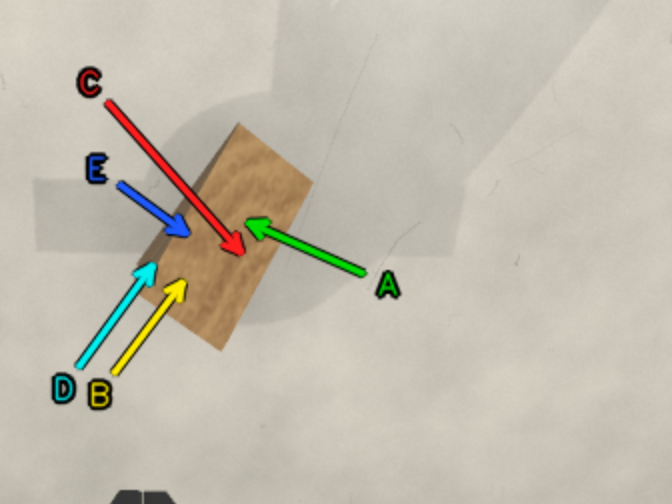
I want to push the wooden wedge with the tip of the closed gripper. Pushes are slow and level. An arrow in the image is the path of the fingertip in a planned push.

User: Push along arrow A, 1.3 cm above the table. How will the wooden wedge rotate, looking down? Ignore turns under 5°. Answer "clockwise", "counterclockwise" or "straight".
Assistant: counterclockwise
